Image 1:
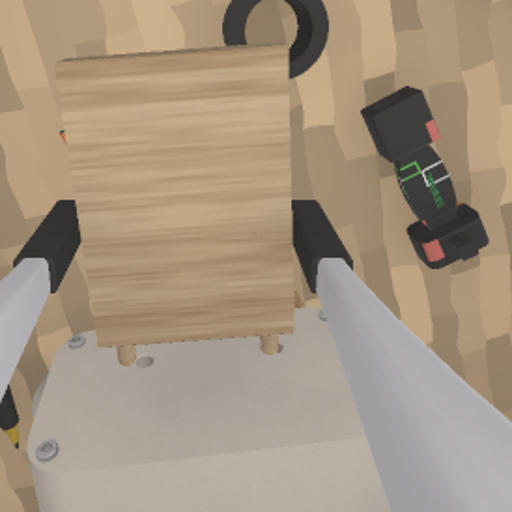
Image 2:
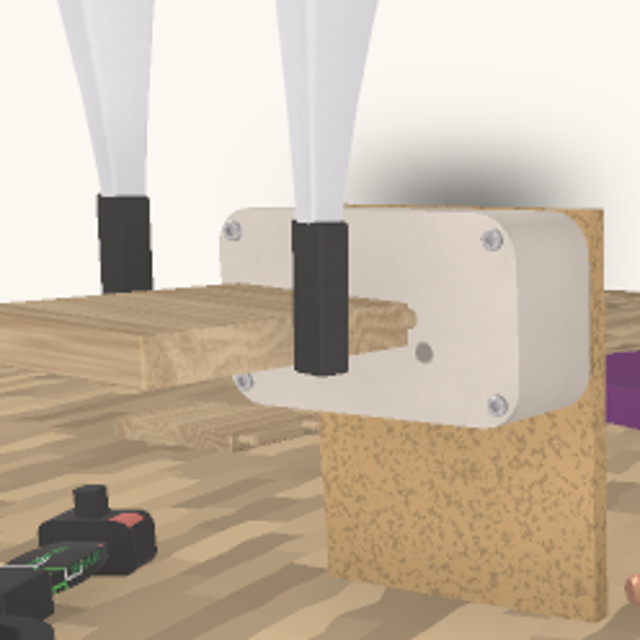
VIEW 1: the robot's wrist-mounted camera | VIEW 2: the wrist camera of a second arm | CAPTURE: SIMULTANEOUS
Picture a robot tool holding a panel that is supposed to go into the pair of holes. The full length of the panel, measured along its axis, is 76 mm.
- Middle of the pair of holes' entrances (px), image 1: (209, 353)
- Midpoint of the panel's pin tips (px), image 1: (198, 355)
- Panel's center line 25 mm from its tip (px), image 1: (190, 267)
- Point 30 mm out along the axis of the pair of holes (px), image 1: (201, 255)
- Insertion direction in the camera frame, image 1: [0.07, 0.96, 0.27]
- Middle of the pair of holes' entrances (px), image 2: (360, 348)
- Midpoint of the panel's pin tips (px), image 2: (346, 310)
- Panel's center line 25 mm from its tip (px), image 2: (263, 320)
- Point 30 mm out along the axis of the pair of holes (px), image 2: (264, 364)
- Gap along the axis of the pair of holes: 8 mm
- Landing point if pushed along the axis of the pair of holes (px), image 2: (368, 307)
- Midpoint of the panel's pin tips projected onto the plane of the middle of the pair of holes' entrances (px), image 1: (200, 380)

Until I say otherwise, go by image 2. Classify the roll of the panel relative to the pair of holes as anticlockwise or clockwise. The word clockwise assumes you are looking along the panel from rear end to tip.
Clockwise

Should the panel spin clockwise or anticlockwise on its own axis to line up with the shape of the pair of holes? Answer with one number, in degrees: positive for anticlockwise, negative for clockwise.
3

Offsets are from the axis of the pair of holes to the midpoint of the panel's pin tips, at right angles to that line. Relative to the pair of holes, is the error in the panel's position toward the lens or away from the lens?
Toward the lens

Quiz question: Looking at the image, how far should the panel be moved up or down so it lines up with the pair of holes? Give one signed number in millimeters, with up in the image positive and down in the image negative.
-9 mm

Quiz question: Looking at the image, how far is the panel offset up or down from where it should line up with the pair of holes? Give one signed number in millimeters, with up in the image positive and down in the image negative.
+9 mm

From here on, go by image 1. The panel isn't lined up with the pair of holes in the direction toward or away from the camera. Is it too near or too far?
Too near

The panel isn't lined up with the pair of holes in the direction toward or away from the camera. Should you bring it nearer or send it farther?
Farther
